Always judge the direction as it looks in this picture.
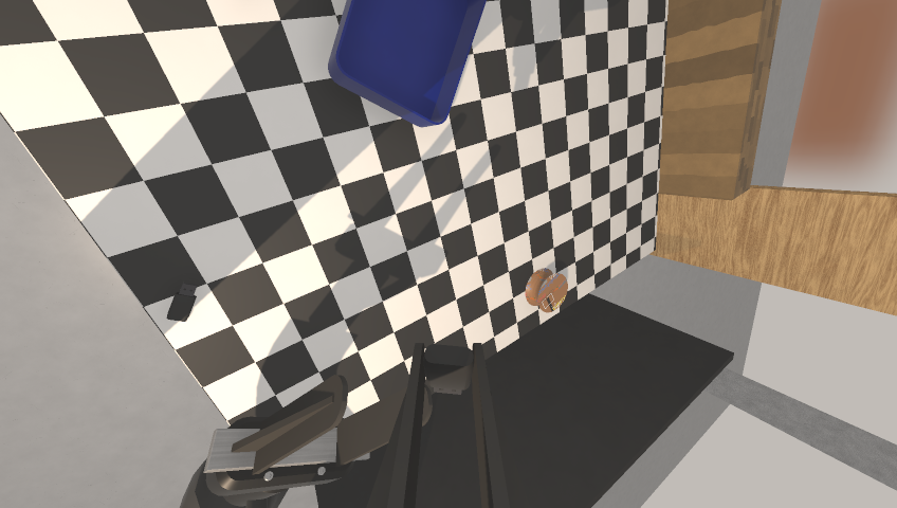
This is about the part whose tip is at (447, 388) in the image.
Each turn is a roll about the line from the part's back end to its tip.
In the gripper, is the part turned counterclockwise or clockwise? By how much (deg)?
clockwise, 5 degrees
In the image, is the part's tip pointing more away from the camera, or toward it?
away
